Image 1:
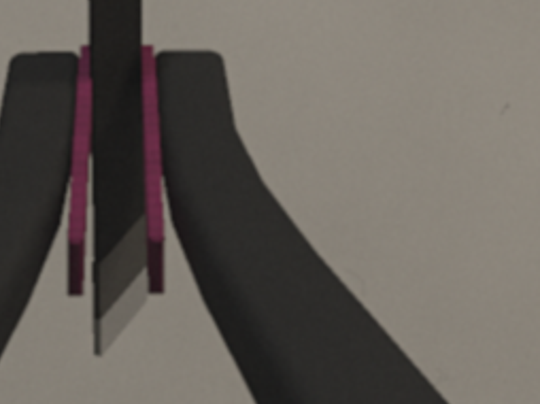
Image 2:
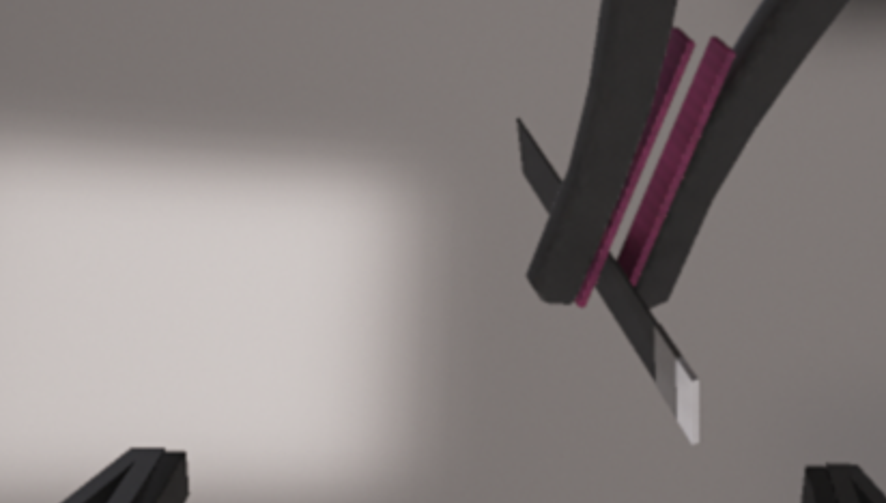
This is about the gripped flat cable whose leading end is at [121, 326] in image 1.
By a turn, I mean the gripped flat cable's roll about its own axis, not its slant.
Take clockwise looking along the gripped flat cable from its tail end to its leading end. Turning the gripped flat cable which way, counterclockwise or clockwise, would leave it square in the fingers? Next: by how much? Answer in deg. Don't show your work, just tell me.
27° counterclockwise

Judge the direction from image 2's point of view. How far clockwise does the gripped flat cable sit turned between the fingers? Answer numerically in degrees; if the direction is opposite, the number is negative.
-27

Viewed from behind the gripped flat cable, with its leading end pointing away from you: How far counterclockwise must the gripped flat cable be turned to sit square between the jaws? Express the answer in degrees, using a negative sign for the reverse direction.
+27

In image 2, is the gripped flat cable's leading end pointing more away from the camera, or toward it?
toward

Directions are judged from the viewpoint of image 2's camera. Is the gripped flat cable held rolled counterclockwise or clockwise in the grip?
counterclockwise
